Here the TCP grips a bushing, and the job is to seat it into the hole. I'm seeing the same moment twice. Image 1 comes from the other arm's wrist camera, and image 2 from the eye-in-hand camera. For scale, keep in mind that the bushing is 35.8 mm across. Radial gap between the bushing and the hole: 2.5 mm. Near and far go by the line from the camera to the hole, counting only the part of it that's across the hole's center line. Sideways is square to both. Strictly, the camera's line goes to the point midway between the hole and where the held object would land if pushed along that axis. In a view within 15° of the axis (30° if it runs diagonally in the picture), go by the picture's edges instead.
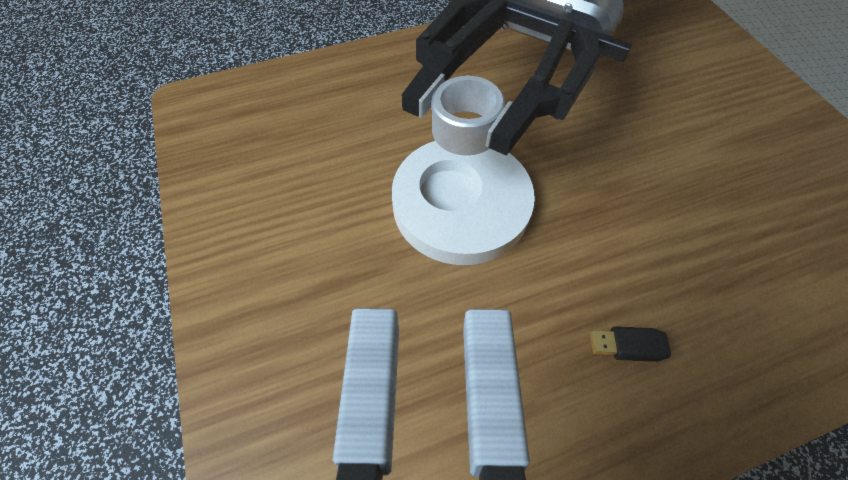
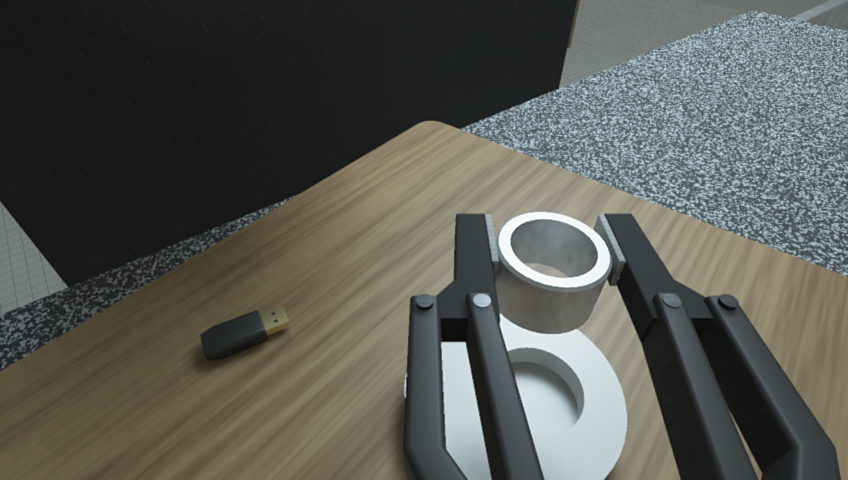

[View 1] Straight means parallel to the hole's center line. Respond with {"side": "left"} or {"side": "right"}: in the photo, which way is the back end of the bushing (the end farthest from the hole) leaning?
{"side": "left"}
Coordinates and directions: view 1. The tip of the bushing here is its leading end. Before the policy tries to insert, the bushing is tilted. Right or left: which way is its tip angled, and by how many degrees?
Right, 2 degrees
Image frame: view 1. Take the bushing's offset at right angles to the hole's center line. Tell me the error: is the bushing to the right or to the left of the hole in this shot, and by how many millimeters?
To the right, 5.1 millimeters
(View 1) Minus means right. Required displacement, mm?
5.1 mm
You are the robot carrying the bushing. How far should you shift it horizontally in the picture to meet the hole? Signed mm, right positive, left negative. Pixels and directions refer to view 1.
-5.1 mm
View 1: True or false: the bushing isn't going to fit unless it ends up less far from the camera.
False
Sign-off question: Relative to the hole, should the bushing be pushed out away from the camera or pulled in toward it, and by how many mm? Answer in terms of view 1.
Out away from the camera, 6.1 mm
